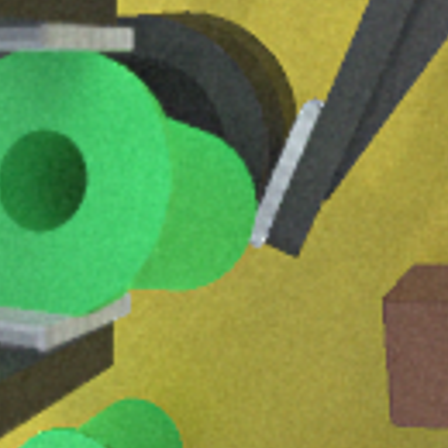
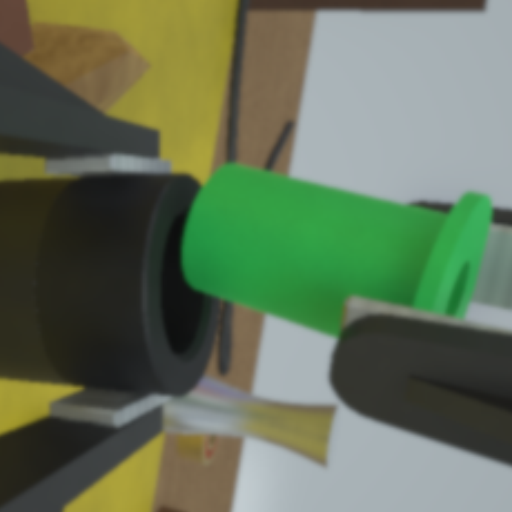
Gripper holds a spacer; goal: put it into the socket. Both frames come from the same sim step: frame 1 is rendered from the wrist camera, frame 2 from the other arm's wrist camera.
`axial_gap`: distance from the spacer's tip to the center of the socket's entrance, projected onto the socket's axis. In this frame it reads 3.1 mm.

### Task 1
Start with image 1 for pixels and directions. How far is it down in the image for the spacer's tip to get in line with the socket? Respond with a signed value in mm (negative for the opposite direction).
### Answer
-6.5
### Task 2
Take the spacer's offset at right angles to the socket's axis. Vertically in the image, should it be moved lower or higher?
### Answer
Higher
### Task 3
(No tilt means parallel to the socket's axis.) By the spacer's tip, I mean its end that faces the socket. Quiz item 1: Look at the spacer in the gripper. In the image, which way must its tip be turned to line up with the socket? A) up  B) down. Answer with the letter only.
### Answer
A
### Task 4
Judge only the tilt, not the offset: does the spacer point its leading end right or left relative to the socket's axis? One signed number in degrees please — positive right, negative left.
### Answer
11
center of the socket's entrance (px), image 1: (133, 148)
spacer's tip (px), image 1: (177, 208)
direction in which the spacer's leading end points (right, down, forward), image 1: [0.50, 0.16, 0.85]
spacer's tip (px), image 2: (217, 227)
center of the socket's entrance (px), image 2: (189, 284)
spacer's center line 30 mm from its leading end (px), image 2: (429, 290)
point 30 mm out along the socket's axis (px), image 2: (414, 291)
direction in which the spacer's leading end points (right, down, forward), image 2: [-0.79, -0.27, 0.55]
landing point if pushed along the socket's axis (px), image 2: (197, 227)
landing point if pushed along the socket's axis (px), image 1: (182, 204)
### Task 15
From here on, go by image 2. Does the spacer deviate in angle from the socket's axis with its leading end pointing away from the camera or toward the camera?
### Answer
away
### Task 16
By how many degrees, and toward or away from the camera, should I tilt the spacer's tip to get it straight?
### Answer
8 degrees, toward the camera.
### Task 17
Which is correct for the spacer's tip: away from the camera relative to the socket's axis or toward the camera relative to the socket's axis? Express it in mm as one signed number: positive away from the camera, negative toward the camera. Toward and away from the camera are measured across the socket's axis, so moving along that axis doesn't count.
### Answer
3.3
